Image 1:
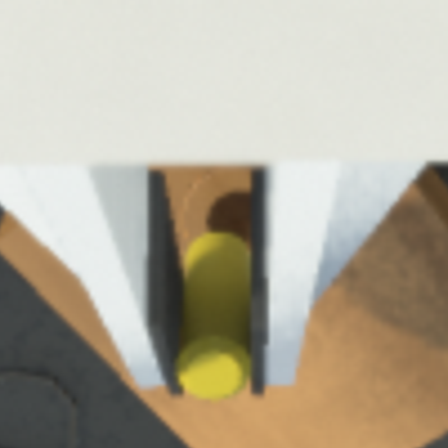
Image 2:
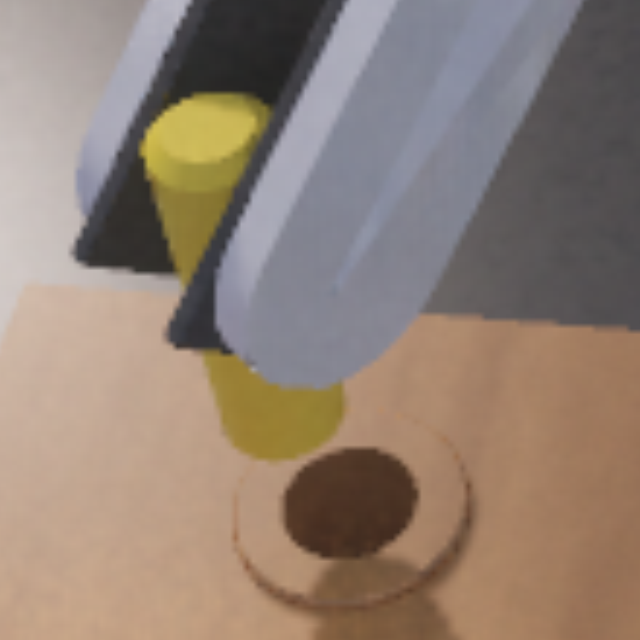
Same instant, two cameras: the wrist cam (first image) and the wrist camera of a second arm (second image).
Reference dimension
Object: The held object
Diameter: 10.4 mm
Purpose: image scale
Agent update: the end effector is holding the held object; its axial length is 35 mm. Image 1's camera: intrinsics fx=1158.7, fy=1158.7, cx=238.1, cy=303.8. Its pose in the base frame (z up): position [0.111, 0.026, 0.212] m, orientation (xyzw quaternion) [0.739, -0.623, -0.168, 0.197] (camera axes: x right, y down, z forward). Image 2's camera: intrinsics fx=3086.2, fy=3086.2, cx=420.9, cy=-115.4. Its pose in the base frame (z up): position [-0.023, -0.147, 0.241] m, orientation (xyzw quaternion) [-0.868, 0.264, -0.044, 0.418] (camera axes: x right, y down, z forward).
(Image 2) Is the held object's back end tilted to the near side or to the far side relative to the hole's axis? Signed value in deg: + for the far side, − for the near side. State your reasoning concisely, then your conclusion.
If it were straight, the held object would be seen about 41° from end-on
It's seen about 41° from end-on
Its back end leans 41 - 41 = 0°
Answer: 0
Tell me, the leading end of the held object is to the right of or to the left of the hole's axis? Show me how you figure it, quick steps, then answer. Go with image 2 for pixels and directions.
Tip at (287, 422), hole at (349, 502)
Gap along the axis ≈ 9.1 mm
Pushed straight in, it lands at (305, 490)
Its miss has a component of 39.4 px left
Scale that way ≈ 11.88 px/mm
Offset = 39.4 / 11.88 = 3.3 mm
Answer: Left
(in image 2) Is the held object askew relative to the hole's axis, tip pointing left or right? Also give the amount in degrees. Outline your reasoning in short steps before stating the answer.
Tip at (287, 422)
30 mm back along its center line: (219, 173)
If it were straight, that would be at (219, 173)
The difference has a component of 0.0 px right
At about 13.12 px/mm, that's 0.0 / 13.12 = 0.0 mm
Its back end leans asin(0.0 / 30) = 0° that way
Answer: 0 degrees
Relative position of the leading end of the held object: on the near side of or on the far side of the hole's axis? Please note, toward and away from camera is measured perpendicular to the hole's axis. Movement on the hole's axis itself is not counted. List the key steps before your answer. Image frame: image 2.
Image 2: tip at (287, 422), hole at (349, 502)
Image 1: tip at (218, 256), hole at (241, 221)
Let g be the gap along the axis, d the offset away from image 2's camera, and s the offset to the right in image 2
s ≈ -3.3 mm
In image 2 it looks 7.6 mm out along the axis: 0.63 g + 0.78 d + 0.01 s = 7.6
In image 1 it looks 5.6 mm out along the axis: 0.44 g - 0.4 d - 0.81 s = 5.6
Solving: g = 9.0 mm, d = 2.5 mm
Answer: Far side
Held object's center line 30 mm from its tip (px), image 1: (214, 355)
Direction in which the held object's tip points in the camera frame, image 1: [0.00, -0.50, 0.87]
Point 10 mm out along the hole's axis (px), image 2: (330, 427)
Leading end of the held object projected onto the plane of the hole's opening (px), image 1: (219, 231)
